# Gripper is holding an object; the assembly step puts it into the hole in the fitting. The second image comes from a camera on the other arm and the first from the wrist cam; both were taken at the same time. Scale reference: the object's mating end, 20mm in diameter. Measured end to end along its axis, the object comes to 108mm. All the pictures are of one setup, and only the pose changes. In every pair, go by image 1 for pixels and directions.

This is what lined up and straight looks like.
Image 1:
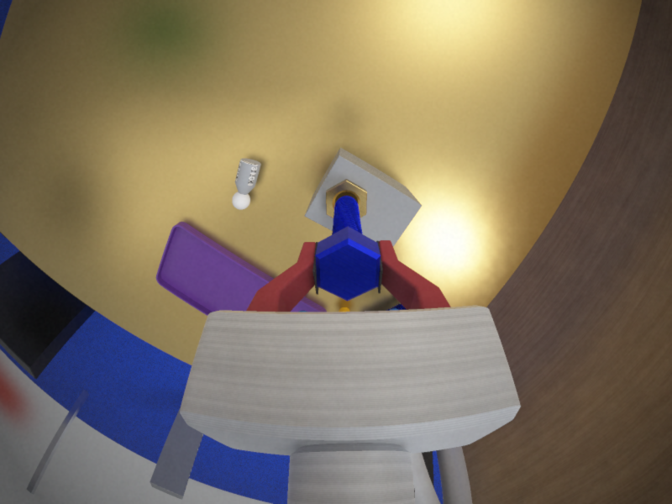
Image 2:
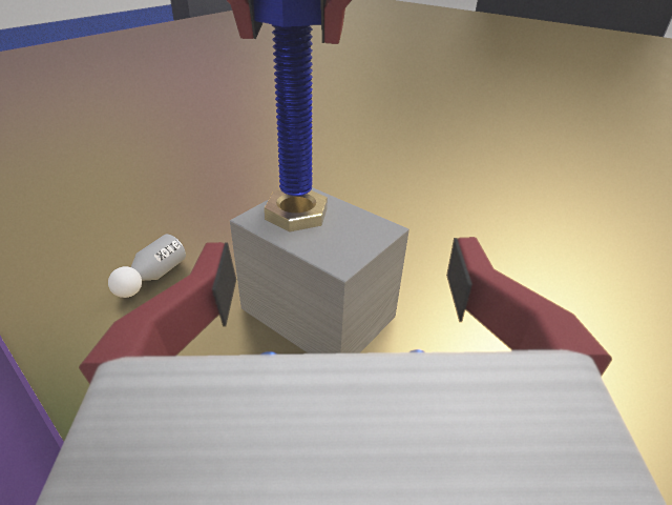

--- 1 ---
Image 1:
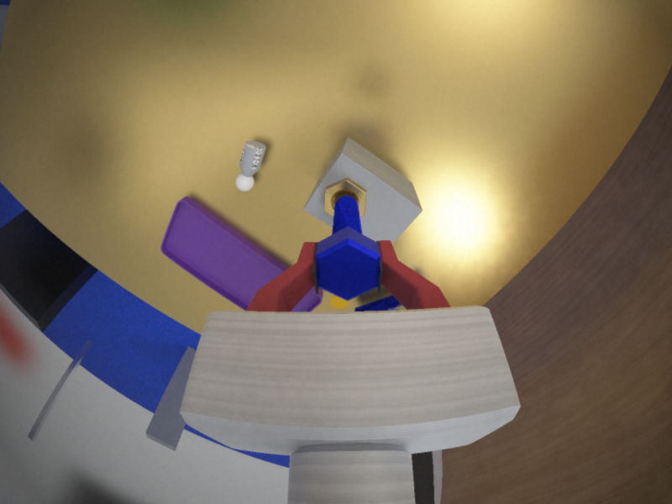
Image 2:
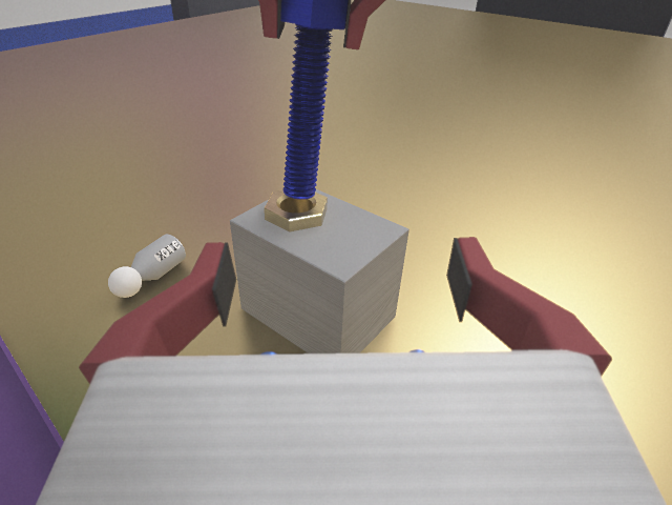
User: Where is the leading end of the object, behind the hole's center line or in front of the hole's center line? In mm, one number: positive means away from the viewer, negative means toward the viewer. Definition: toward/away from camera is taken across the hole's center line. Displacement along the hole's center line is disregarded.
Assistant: 0
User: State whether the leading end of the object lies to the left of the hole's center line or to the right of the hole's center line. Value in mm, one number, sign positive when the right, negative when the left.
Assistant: 2
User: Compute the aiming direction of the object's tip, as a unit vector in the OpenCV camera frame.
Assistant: [0.01, -0.44, 0.90]
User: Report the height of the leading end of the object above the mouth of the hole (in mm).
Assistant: 7 mm

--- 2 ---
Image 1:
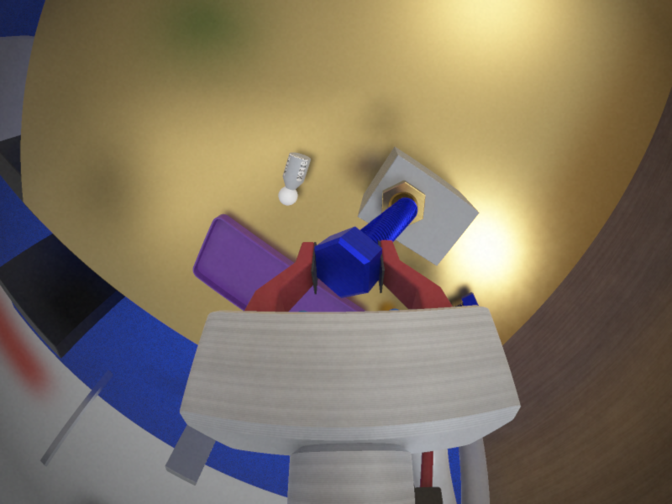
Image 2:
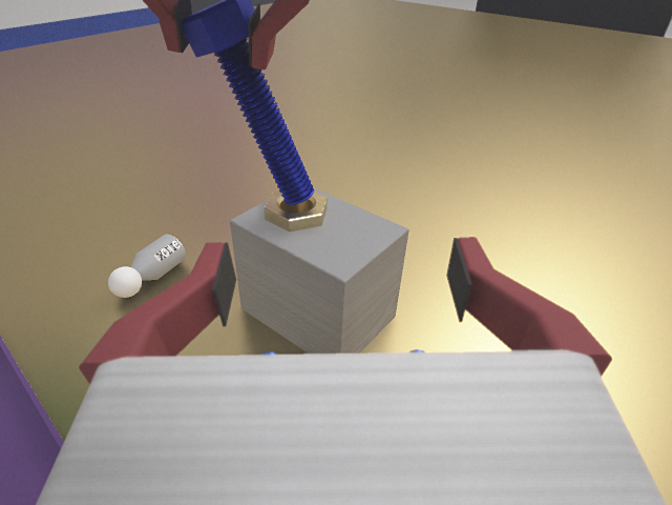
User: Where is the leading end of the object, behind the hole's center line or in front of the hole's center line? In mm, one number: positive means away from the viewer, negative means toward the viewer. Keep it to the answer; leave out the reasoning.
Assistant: 1
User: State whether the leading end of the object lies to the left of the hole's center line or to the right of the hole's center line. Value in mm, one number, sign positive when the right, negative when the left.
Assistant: 2
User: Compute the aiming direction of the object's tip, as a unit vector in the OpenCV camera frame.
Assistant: [0.50, -0.40, 0.77]
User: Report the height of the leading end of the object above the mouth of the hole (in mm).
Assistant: 5 mm

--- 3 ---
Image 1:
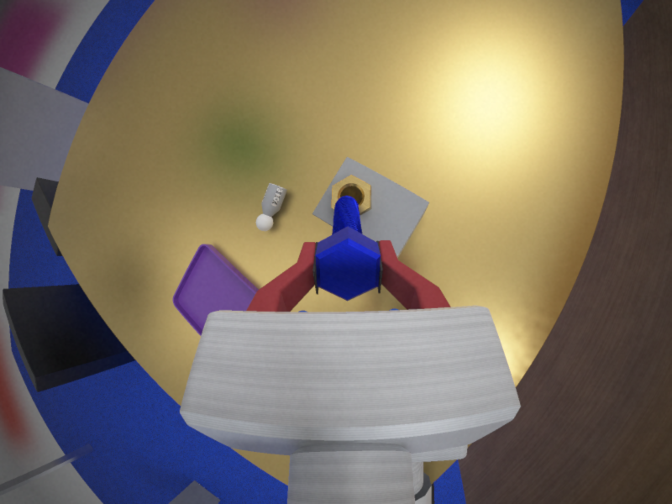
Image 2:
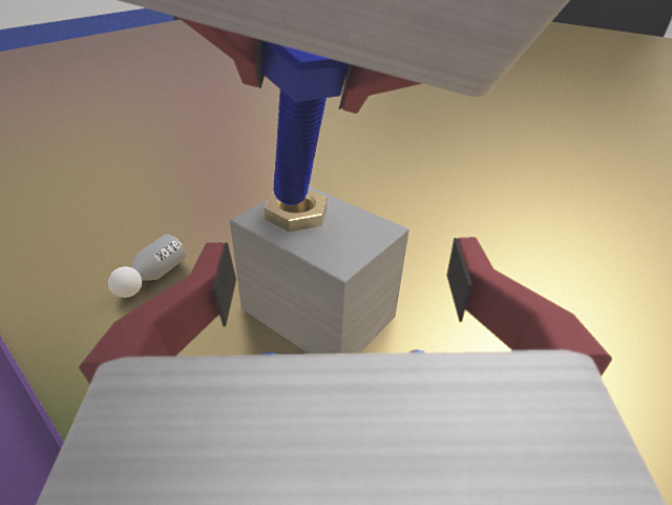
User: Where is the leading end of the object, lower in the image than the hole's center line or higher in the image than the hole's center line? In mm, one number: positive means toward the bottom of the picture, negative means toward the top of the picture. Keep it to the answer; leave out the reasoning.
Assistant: 12
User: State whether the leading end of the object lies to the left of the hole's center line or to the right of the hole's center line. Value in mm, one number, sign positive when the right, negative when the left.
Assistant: -1
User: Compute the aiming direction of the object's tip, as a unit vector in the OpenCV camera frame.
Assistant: [0.01, -0.44, 0.90]
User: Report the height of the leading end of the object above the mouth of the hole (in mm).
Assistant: 15 mm

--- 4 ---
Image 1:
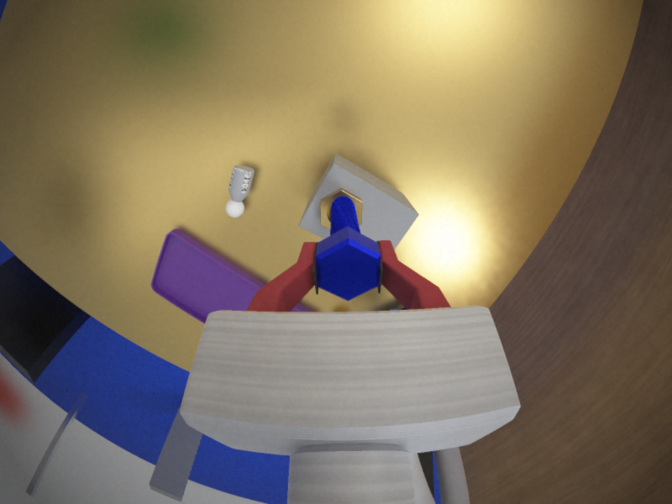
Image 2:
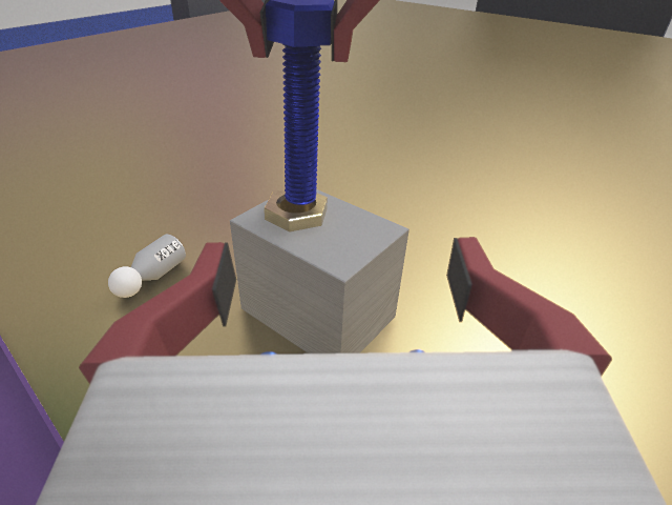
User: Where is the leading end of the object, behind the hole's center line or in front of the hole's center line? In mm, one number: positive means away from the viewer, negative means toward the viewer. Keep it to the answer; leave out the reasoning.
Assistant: -6
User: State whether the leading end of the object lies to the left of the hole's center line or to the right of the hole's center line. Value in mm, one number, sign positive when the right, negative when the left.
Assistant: 1
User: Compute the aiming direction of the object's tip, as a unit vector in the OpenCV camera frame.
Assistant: [-0.02, -0.44, 0.90]
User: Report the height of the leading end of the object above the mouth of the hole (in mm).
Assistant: 0 mm

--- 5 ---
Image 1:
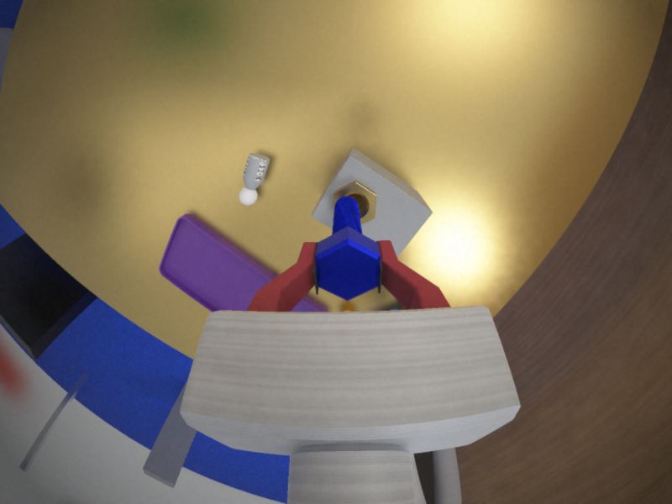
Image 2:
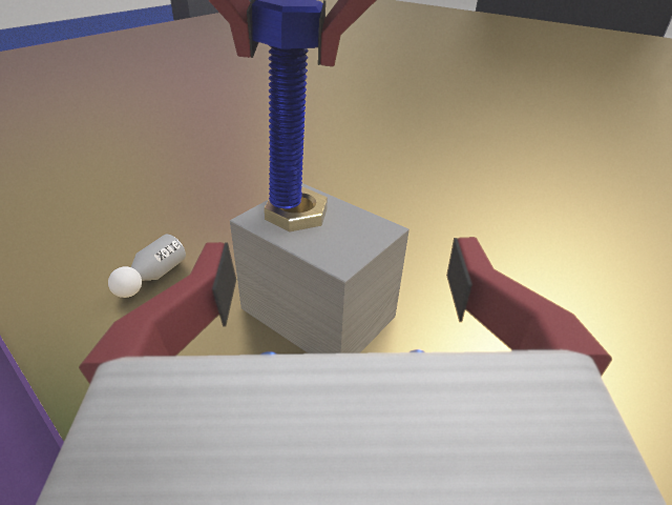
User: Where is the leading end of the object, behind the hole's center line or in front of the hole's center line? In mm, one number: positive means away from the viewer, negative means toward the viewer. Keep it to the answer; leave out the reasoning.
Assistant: 1
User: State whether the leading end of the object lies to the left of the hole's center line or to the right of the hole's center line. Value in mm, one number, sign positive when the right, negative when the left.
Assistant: -7
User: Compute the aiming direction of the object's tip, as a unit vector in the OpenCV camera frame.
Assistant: [0.01, -0.44, 0.90]
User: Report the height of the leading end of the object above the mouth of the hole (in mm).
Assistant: 1 mm
